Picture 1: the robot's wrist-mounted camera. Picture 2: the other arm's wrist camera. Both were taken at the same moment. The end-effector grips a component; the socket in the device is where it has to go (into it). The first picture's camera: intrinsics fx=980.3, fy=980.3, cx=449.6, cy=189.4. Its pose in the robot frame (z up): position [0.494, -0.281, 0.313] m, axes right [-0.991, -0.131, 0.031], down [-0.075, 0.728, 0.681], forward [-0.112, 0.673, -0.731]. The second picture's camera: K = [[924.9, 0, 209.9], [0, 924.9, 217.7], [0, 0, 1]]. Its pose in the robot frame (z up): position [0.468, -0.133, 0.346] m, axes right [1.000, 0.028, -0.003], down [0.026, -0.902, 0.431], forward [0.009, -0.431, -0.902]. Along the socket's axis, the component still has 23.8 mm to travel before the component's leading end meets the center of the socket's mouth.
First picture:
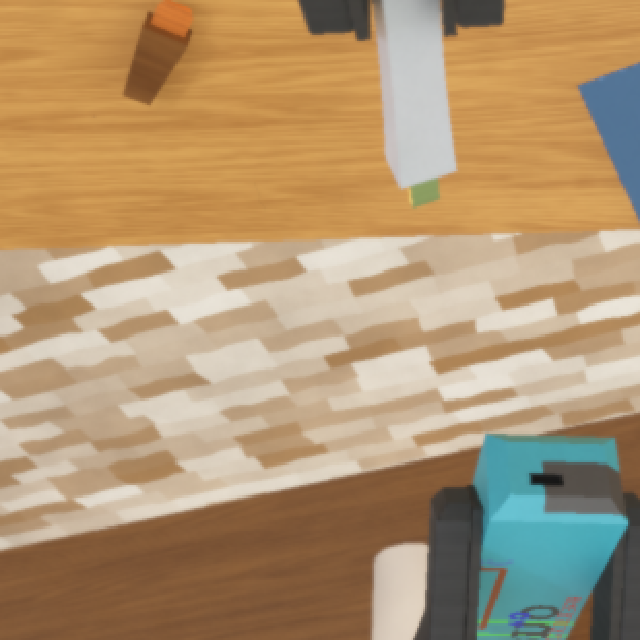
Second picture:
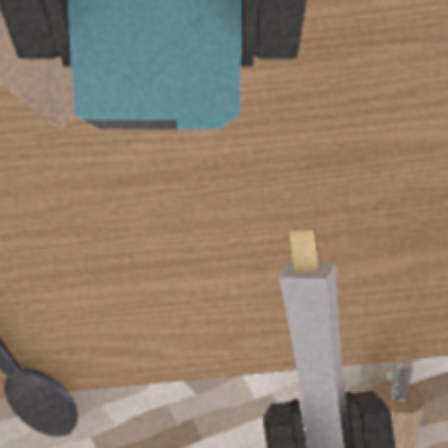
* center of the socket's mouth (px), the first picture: (546, 479)
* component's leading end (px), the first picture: (424, 201)
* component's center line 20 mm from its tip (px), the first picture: (413, 84)
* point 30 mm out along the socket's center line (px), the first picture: (594, 350)
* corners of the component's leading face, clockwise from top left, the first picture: (409, 202), (436, 194), (439, 199), (412, 208)
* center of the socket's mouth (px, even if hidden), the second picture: (175, 124)
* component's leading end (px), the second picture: (302, 229)
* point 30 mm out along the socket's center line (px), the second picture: (178, 353)
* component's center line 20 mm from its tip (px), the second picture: (316, 344)
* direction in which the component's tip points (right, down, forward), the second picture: [-0.15, -0.92, -0.36]
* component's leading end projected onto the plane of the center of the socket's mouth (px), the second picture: (308, 73)
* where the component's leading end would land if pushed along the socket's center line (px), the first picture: (410, 309)

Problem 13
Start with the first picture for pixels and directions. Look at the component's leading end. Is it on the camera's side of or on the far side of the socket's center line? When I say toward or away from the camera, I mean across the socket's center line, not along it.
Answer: far side

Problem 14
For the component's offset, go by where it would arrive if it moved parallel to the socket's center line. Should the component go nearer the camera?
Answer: Yes

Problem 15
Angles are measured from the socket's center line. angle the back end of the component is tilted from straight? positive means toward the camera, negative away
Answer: +2°

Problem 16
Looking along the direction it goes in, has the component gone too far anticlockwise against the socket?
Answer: Yes

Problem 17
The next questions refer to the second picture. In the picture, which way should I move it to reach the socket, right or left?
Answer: left

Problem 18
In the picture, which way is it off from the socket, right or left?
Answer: right
